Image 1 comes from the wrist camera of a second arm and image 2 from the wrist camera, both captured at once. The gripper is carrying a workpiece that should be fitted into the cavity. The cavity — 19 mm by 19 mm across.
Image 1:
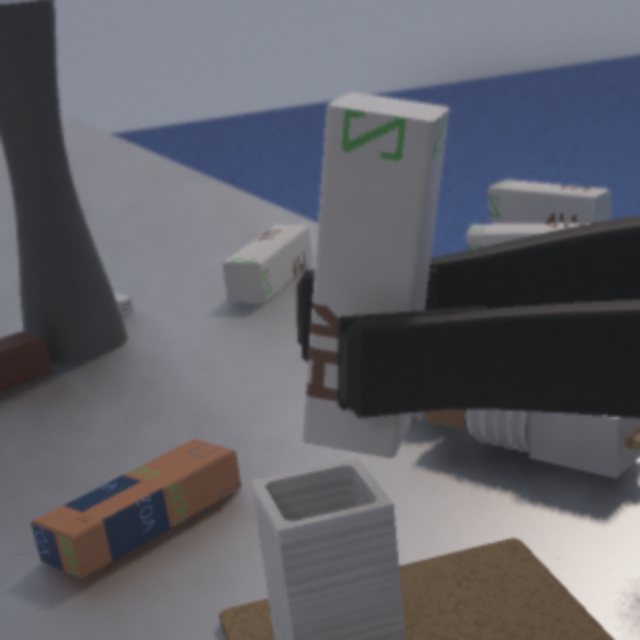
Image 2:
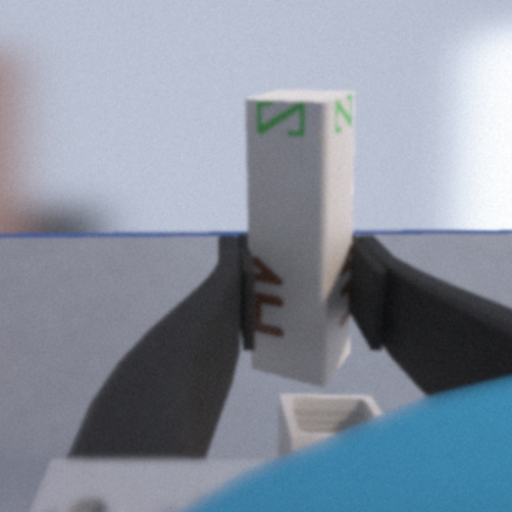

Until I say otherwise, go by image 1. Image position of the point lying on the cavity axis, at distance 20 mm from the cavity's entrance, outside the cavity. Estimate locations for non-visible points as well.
(309, 400)
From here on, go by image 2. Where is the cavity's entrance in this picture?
(334, 414)
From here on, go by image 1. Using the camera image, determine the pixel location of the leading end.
(357, 432)
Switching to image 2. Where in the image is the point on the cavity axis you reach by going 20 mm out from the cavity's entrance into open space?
(336, 331)
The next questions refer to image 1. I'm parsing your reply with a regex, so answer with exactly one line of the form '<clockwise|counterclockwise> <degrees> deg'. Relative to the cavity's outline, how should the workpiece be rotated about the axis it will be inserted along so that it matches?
counterclockwise 30.5 deg
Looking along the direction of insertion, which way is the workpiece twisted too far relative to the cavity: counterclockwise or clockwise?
clockwise
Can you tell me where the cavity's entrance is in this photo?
(320, 492)
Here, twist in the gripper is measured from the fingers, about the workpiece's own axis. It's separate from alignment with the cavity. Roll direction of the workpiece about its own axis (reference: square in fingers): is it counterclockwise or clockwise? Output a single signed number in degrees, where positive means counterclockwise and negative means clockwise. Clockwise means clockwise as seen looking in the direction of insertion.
-29.9
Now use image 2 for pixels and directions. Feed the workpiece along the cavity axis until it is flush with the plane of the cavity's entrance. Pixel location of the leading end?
(299, 426)
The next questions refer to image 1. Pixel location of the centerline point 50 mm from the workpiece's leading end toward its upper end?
(384, 163)
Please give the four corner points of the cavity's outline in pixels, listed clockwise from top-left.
(262, 482), (351, 463), (380, 501), (286, 523)
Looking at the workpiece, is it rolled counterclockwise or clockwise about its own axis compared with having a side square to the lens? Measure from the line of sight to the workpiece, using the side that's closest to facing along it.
Clockwise
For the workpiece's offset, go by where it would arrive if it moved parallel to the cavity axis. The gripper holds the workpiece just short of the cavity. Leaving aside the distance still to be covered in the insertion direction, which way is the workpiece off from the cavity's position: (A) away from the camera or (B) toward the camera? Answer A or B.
B
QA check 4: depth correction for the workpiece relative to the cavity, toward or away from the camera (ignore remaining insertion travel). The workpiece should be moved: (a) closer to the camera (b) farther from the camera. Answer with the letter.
b
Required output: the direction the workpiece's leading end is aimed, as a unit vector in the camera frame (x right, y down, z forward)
[-0.12, 0.88, 0.47]
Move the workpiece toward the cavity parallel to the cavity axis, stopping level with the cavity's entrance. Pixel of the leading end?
(364, 504)
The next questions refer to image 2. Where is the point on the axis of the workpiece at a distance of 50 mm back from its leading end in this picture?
(300, 140)
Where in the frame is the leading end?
(300, 359)
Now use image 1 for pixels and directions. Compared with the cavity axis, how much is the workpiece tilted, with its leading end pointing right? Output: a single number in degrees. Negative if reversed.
-10.4
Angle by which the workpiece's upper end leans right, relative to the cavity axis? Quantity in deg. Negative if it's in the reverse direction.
10.4
